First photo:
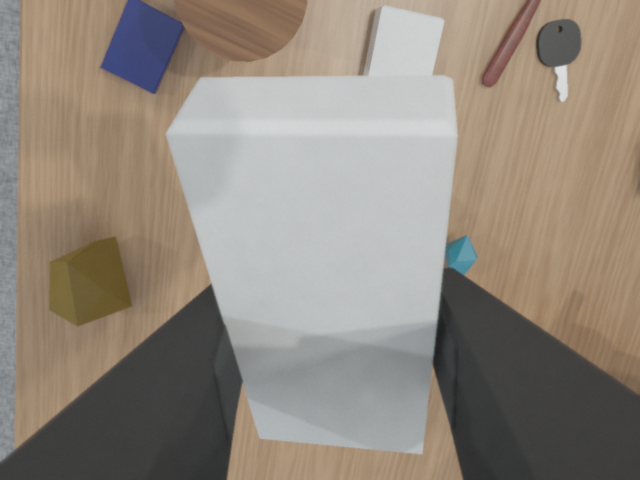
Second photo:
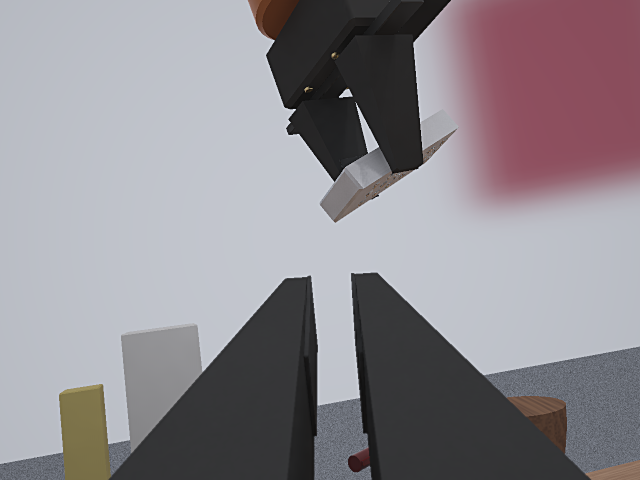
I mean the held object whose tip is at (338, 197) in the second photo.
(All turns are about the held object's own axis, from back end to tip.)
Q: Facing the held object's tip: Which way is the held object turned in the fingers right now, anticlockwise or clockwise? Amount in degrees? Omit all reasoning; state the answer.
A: 9 deg anticlockwise
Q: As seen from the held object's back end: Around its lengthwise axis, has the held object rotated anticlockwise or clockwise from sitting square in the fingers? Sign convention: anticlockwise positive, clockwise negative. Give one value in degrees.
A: -9
